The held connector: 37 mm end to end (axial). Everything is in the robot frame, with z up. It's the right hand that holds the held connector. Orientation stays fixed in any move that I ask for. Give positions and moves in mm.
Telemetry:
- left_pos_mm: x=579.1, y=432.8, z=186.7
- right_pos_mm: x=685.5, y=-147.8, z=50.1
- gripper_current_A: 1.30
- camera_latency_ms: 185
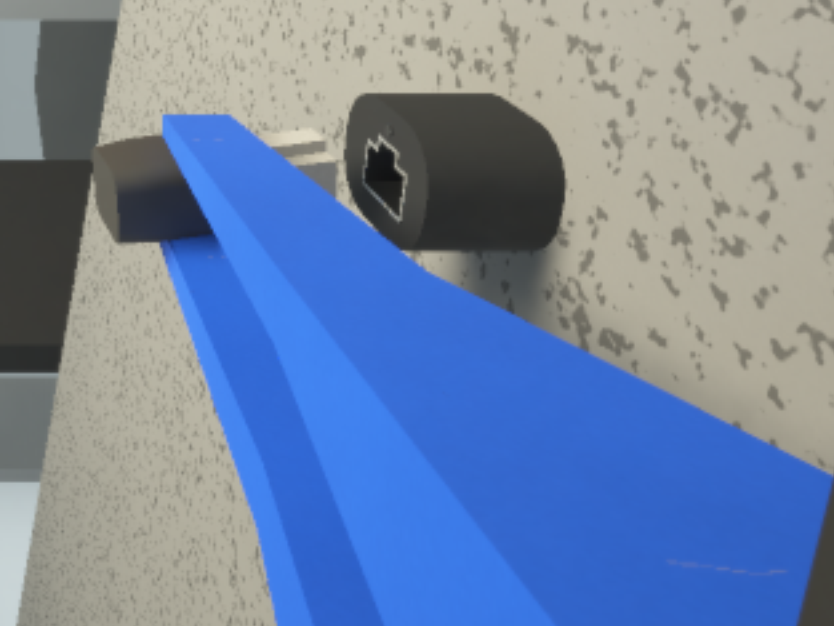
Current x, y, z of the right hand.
x=685.5, y=-147.8, z=50.1
